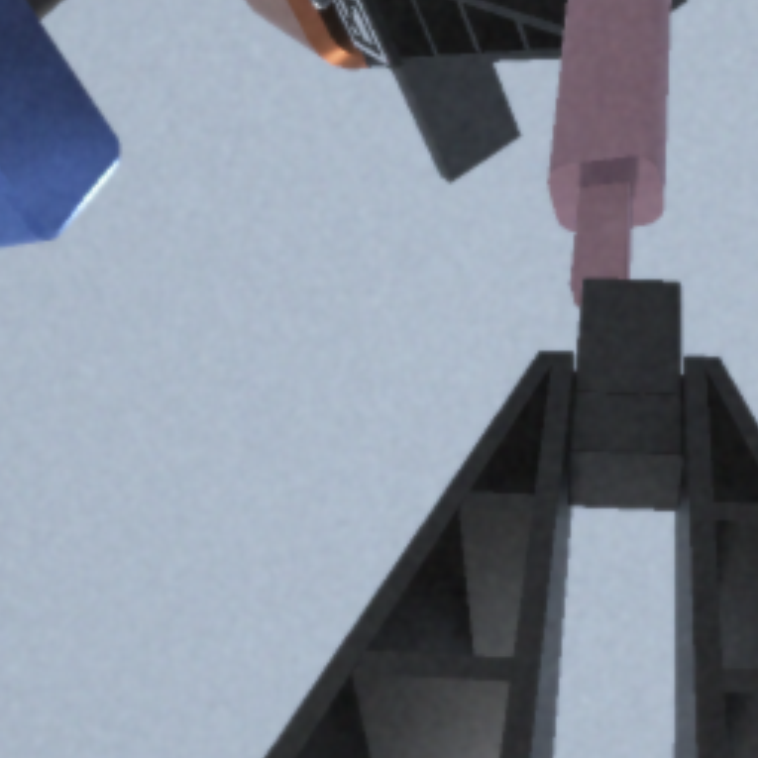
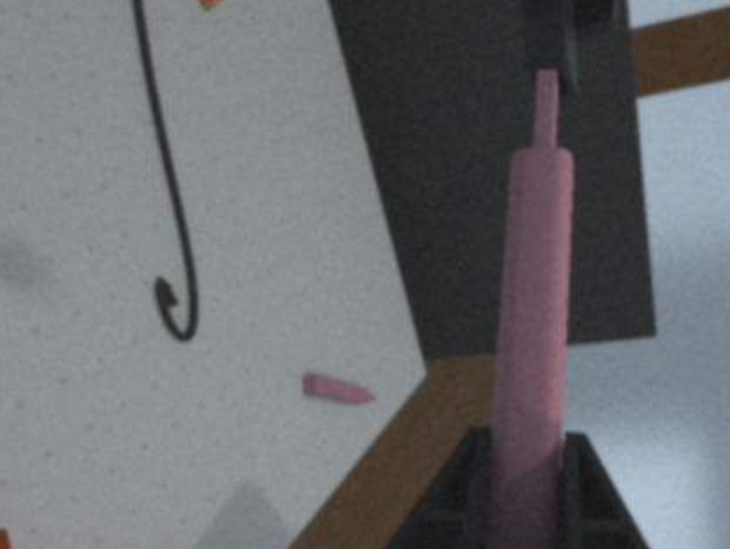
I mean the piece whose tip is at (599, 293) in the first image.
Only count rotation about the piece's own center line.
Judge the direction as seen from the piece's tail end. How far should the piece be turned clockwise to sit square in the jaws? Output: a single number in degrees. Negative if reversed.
+5

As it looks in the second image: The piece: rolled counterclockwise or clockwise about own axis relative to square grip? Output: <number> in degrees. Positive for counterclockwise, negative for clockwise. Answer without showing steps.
+5
